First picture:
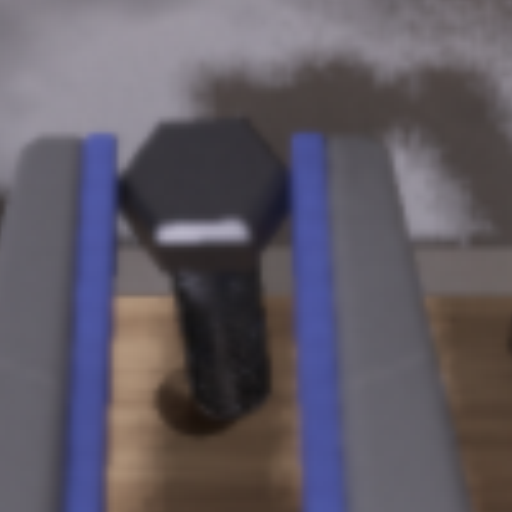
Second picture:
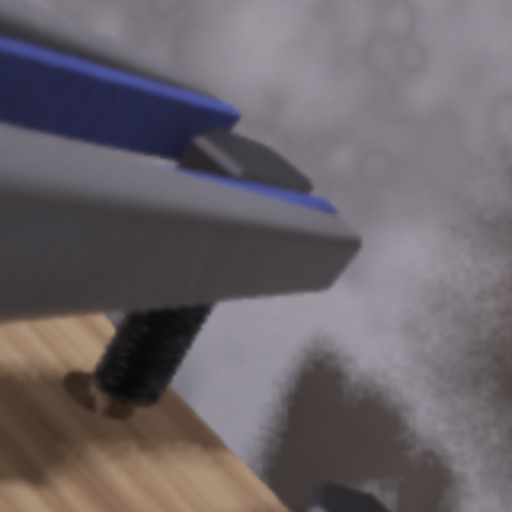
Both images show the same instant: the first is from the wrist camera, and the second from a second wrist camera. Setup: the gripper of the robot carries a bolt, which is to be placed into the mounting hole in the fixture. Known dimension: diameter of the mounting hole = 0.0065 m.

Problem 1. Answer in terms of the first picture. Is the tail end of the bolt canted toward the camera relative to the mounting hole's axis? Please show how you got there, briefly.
Tip at (231, 386)
20 mm back along its center line: (207, 216)
If it were straight, that would be at (234, 200)
The difference has a component of 15.1 px toward the camera
At about 12.06 px/mm, that's 15.1 / 12.06 = 1.3 mm
Its tail end leans asin(1.3 / 20) = 4° that way, so its tip points away from the camera
=> yes
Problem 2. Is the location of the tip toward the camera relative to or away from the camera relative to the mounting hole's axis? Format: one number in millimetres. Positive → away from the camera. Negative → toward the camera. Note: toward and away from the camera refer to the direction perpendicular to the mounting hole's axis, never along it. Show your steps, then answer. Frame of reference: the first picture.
The first picture: tip at (231, 386), mounting hole at (200, 399)
The second picture: tip at (125, 388), mounting hole at (99, 395)
Let g be the gap along the axis, d the offset away from the first picture's camera, and s the offset to the right in the first picture
s ≈ 2.2 mm
In the first picture it looks 0.9 mm out along the axis: 0.57 g + 0.82 d - 0.01 s = 0.9
In the second picture it looks 1.6 mm out along the axis: 0.87 g + 0.4 d - 0.27 s = 1.6
Solving: g = 2.9 mm, d = -0.9 mm
=> -0.9
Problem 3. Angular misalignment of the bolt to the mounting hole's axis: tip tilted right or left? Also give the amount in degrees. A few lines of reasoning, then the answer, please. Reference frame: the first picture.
Tip at (231, 386)
20 mm back along its center line: (207, 216)
If it were straight, that would be at (234, 200)
The difference has a component of 26.7 px left
At about 15.93 px/mm, that's 26.7 / 15.93 = 1.7 mm
Its tail end leans asin(1.7 / 20) = 5° that way, so its tip points right
=> right, 5°
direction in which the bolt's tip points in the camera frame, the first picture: [0.08, 0.63, 0.78]
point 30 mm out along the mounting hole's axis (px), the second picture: (294, 138)
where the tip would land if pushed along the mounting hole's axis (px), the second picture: (106, 412)
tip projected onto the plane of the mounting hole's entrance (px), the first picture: (230, 409)
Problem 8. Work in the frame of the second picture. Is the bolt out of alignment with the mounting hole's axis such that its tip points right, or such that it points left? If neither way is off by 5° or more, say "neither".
right
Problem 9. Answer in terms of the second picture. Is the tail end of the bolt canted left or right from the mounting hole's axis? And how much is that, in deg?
left, 6°
